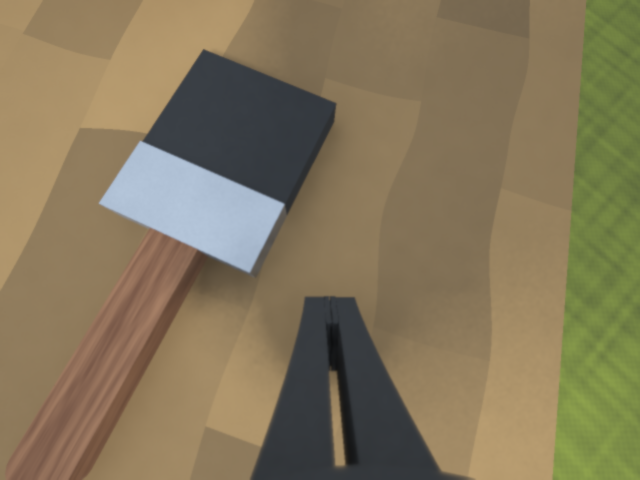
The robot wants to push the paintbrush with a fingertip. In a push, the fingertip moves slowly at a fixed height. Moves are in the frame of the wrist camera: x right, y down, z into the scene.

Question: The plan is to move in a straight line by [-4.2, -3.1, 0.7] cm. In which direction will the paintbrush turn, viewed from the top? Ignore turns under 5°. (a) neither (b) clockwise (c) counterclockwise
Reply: a

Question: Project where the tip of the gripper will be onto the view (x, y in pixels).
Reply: [209, 225]

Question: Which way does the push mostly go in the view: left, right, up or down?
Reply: left

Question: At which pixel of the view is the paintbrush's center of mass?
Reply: [195, 216]

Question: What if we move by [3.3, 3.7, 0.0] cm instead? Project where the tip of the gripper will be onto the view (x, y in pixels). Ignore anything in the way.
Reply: [427, 429]

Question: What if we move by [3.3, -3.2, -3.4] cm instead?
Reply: [478, 210]

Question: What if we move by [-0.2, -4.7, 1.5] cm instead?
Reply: [322, 182]
